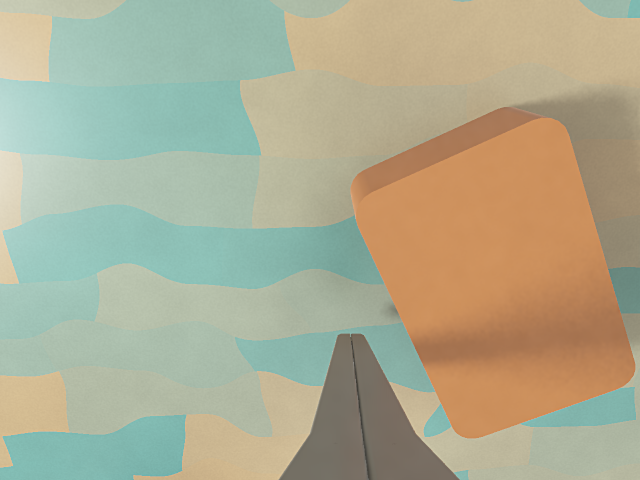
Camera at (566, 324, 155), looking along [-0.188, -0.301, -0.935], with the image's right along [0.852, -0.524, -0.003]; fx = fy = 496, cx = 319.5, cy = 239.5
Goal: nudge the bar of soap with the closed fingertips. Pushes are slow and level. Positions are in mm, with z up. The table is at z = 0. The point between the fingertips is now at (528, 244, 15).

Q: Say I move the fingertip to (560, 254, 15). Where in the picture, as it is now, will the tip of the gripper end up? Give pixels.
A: (424, 267)

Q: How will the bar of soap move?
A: It slides, and turns clockwise by about 15° (seen from above).

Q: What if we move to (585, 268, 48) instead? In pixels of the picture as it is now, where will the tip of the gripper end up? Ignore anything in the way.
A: (517, 227)
